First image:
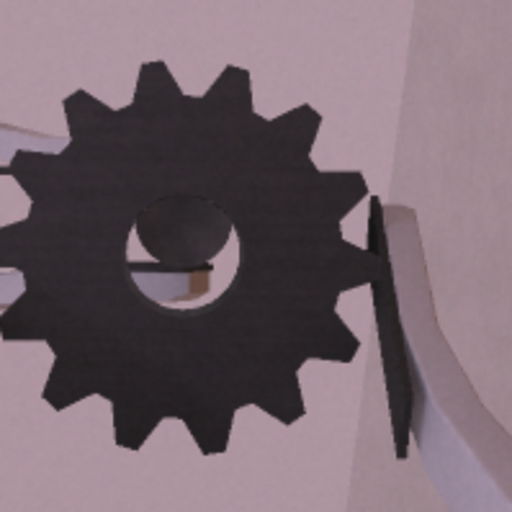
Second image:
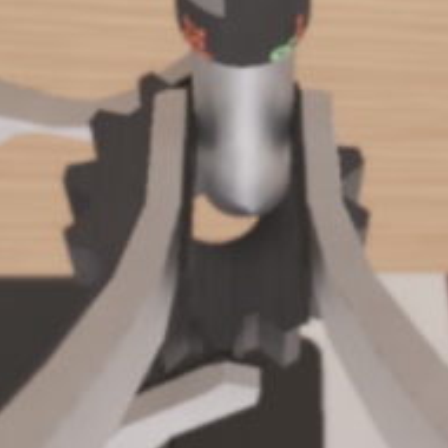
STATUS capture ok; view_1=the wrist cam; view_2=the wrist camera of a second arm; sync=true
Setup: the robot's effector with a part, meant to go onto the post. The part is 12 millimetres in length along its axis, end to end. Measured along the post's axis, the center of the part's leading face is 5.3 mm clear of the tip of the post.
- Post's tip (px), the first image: x=183, y=218
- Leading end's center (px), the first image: x=183, y=252
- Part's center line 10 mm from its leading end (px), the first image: x=183, y=255
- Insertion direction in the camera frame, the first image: [-0.01, 0.09, 1.00]
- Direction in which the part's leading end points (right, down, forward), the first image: [-0.01, 0.09, 1.00]
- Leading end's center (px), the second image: x=215, y=195
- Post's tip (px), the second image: x=244, y=176
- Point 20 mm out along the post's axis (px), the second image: x=244, y=243
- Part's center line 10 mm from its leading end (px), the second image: x=217, y=229
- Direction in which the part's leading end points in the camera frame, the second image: [0.01, -0.54, -0.84]
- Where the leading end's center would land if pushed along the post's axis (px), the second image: x=214, y=176
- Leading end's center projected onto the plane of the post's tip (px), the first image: x=183, y=251
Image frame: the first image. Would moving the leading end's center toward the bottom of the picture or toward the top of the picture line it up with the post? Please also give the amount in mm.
Up, 3.1 mm
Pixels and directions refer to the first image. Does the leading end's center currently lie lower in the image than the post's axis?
Yes
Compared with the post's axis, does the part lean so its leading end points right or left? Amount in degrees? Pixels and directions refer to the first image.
0 degrees
